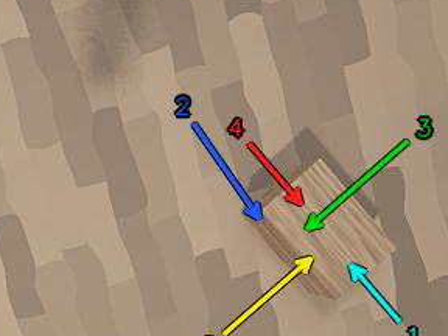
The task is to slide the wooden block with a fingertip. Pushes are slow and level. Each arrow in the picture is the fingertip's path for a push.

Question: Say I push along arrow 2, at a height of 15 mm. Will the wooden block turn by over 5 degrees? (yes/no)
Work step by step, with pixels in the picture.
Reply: The push goes from [194, 124] to [258, 217].
In the picture, it goes mostly down.
The center of mass is at [314, 229].
The push's line passes left of the center of mass.
Pushing down, left of the center of mass, turns it counterclockwise.
Answer: yes
